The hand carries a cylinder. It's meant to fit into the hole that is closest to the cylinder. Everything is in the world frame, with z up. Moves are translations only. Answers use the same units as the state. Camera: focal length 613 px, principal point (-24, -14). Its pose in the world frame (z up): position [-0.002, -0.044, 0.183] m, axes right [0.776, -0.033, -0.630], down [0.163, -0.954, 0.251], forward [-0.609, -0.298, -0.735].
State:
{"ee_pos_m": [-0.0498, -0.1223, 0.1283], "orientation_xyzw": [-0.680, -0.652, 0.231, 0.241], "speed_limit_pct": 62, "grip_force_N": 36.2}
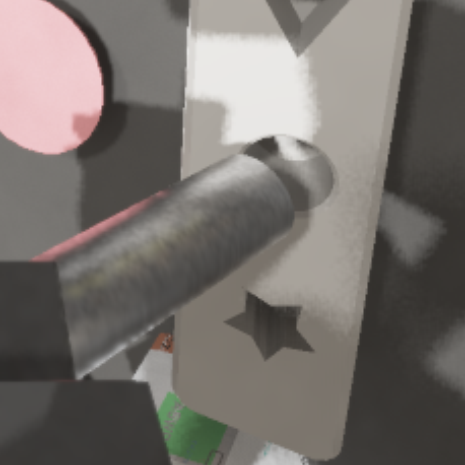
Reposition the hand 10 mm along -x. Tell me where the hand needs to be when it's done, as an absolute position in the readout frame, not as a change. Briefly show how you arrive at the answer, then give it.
Now at [-0.0498, -0.1223, 0.1283]
Move by [-0.0100, 0.0000, 0.0000]
x: -0.0498 - 0.0100 = -0.0598
y: -0.1223 + 0.0000 = -0.1223
z: 0.1283 + 0.0000 = 0.1283
So: [-0.0598, -0.1223, 0.1283]
